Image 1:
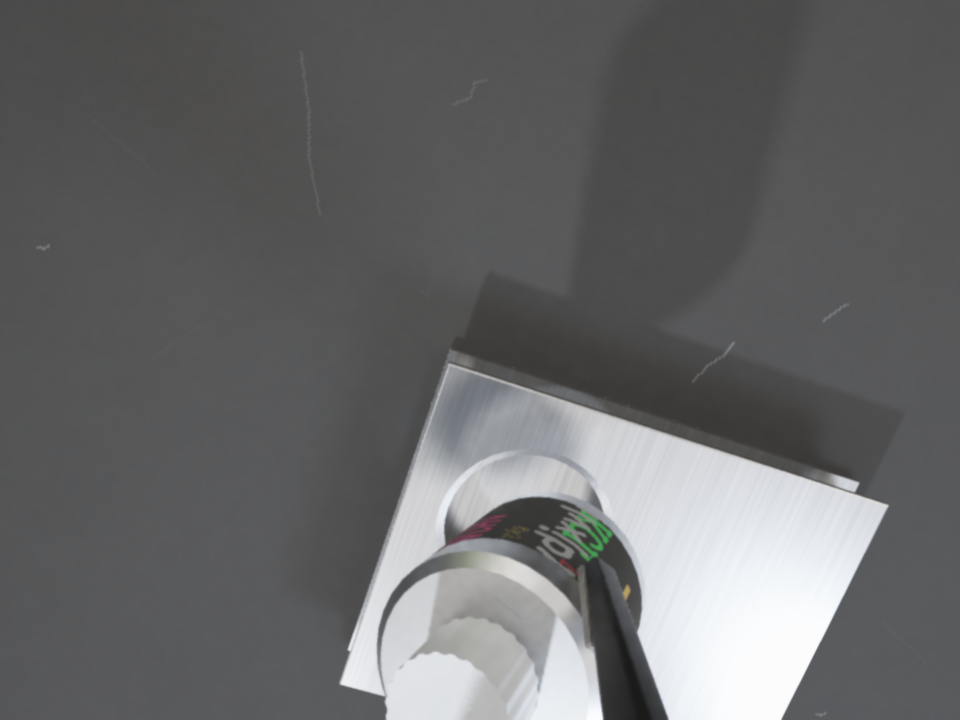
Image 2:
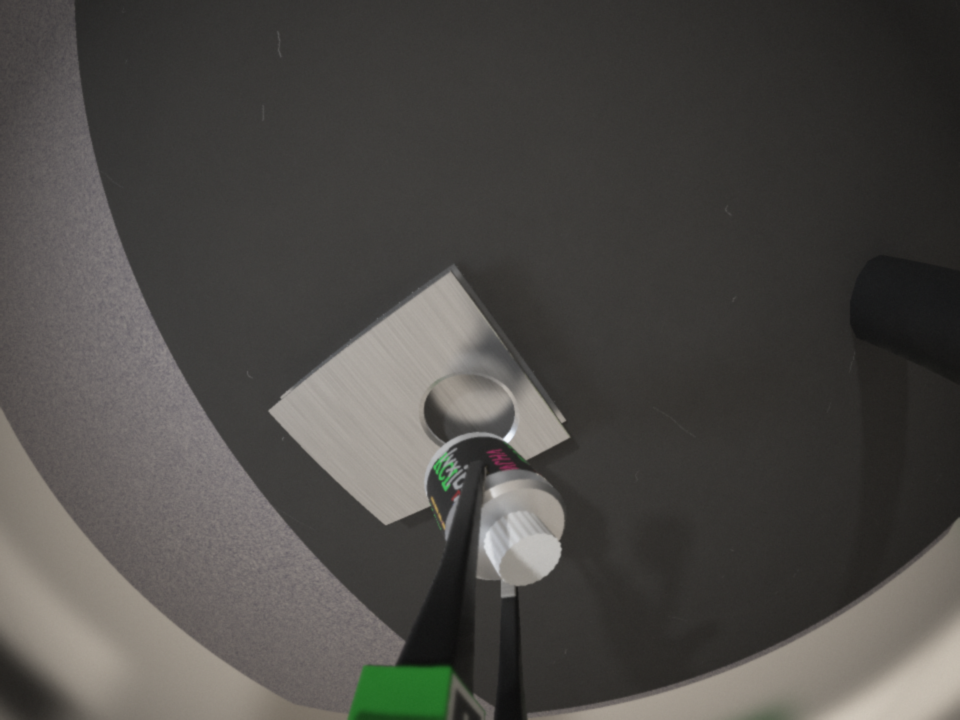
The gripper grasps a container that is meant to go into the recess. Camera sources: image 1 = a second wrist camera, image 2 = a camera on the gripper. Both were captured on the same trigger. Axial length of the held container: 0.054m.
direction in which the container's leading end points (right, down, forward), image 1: [0.36, -0.06, 0.93]
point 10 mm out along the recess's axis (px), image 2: (467, 429)
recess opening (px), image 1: (525, 533)
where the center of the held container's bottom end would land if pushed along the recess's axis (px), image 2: (475, 428)
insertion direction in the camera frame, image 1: [-0.03, -0.23, 0.97]
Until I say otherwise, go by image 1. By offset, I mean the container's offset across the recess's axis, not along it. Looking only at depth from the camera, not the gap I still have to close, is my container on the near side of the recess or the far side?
It's on the near side.
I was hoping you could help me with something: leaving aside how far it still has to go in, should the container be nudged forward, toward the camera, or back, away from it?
back
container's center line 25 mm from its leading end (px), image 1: (515, 630)
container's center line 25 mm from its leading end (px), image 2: (494, 508)
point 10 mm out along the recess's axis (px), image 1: (528, 553)
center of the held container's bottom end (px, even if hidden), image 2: (471, 475)
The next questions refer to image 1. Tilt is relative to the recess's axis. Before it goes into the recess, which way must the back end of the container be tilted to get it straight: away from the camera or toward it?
The back end must be tilted 14° away from the camera.
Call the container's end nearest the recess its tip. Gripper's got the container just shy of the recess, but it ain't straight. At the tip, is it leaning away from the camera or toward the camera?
Away
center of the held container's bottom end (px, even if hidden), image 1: (554, 579)
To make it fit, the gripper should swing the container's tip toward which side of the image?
Left
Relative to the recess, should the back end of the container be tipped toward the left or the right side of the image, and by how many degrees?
Toward the right side, 21 degrees
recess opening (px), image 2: (468, 416)
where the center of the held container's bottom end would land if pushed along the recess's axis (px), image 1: (538, 510)
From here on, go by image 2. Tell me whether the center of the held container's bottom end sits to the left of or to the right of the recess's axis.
right
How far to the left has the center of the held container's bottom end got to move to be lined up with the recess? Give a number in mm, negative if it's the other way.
3.8
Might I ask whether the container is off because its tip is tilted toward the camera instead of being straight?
No
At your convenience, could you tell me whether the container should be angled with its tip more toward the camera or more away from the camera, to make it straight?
Toward
